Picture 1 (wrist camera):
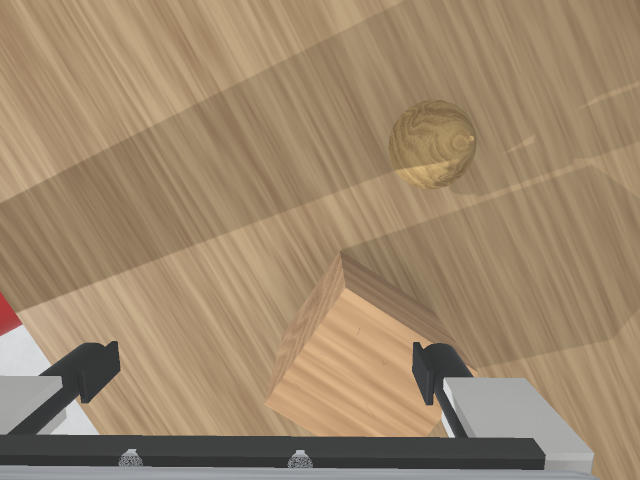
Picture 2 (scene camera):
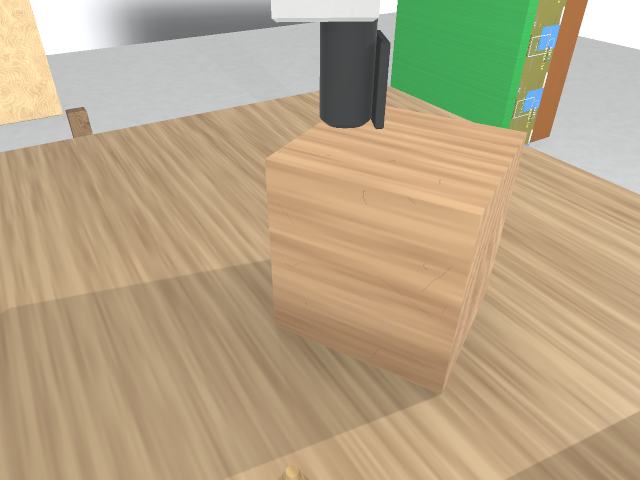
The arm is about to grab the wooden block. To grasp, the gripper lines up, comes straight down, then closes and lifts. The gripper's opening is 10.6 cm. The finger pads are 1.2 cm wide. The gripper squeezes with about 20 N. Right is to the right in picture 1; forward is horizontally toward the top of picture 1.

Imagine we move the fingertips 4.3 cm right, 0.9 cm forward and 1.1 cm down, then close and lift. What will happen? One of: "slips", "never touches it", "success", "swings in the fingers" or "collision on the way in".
never touches it

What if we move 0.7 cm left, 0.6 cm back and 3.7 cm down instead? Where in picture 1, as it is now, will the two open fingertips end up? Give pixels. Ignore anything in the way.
(148, 329) and (379, 330)

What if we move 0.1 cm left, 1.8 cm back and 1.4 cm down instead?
(137, 381) and (399, 382)

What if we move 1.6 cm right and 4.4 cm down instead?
(200, 312) and (426, 312)

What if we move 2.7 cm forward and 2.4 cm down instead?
(143, 266) and (402, 266)

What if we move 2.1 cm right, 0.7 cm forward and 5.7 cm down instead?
(217, 288) and (430, 288)

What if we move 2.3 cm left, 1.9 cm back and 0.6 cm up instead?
(52, 412) and (347, 414)

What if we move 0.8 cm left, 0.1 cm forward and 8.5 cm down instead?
(181, 284) and (367, 284)

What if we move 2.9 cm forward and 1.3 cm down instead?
(129, 269) and (408, 269)
